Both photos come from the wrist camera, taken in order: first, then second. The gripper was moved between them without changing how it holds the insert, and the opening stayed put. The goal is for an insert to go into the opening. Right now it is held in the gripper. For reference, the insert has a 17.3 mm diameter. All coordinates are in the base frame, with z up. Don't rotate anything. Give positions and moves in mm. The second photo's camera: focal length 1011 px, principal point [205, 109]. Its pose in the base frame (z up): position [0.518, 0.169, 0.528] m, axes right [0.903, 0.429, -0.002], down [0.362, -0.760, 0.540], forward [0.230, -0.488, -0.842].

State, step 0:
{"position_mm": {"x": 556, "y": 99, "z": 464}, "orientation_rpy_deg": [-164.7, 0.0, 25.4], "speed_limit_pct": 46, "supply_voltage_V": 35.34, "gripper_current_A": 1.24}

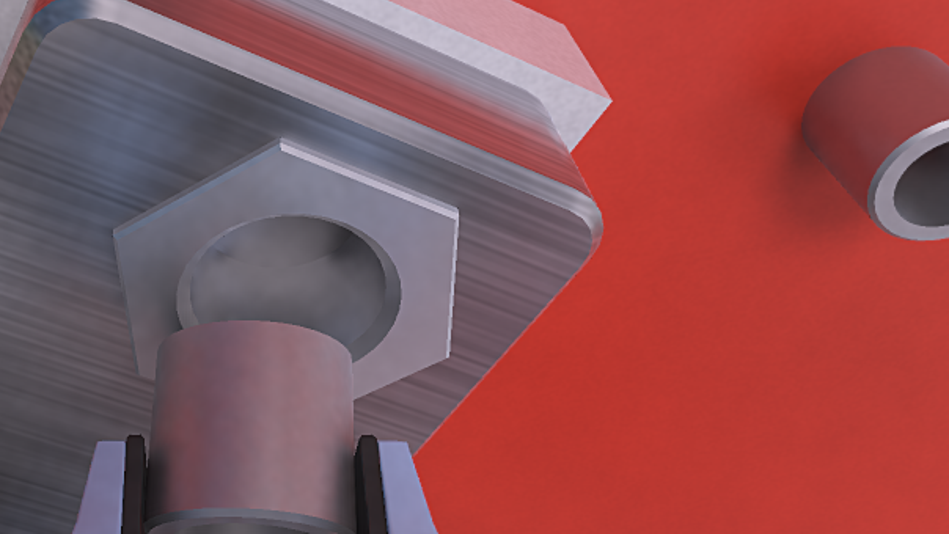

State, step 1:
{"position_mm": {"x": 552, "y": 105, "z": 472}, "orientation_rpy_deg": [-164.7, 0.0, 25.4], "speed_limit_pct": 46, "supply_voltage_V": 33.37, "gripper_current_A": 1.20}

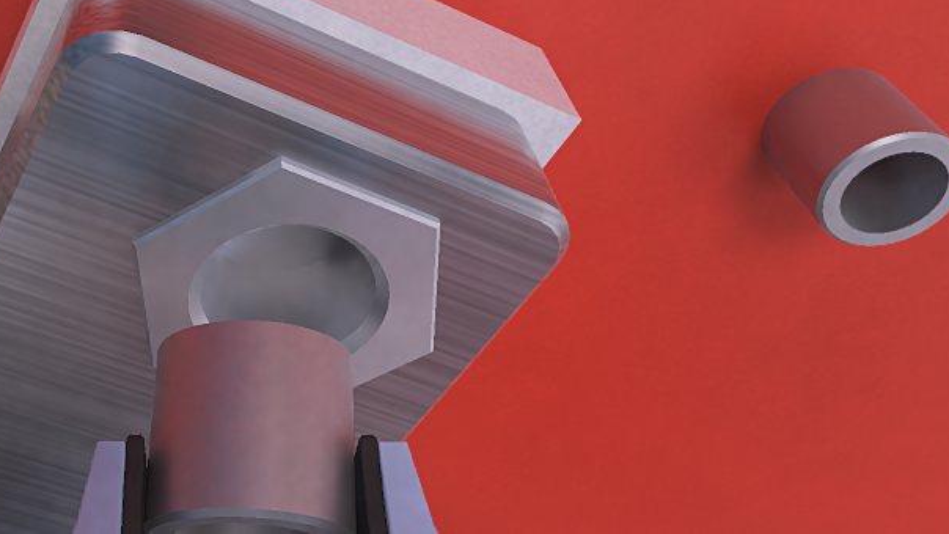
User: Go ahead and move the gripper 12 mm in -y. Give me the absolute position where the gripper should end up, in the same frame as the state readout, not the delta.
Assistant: {"x": 552, "y": 93, "z": 472}
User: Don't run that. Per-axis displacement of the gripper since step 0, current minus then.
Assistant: {"x": -4, "y": 6, "z": 8}
